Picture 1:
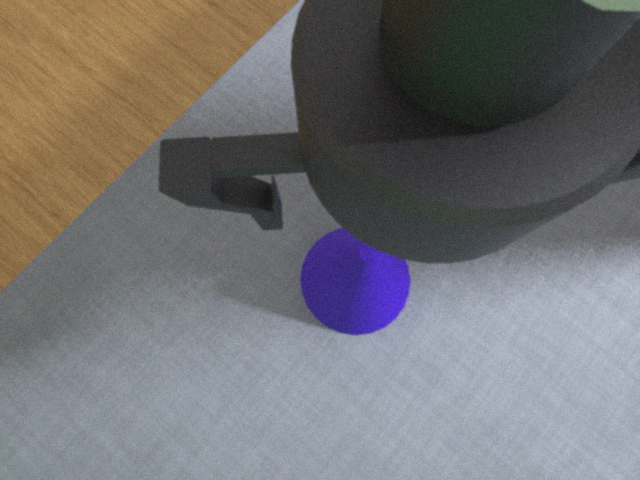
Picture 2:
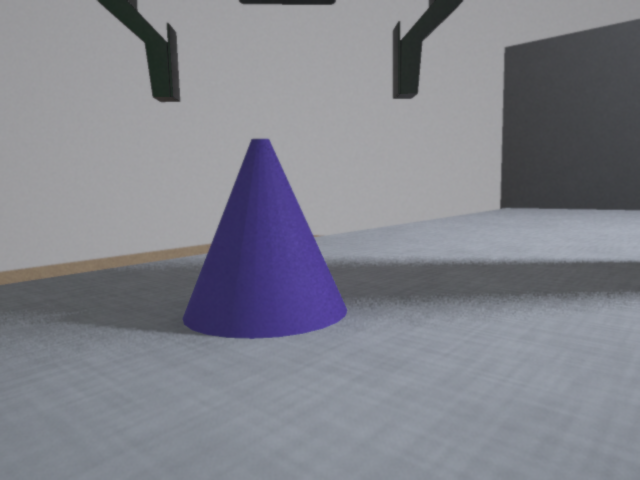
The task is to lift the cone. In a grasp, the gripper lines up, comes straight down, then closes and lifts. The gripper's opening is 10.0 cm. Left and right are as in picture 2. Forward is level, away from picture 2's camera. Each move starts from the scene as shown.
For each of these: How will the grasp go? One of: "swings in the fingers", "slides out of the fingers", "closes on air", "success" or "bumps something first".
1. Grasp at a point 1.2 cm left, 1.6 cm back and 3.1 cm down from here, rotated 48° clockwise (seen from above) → success
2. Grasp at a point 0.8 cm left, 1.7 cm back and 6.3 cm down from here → success
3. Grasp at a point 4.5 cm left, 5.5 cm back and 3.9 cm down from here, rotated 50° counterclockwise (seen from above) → bumps something first
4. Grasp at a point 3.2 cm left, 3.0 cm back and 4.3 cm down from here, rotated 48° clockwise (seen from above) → closes on air
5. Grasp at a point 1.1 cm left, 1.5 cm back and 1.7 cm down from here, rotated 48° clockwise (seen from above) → closes on air
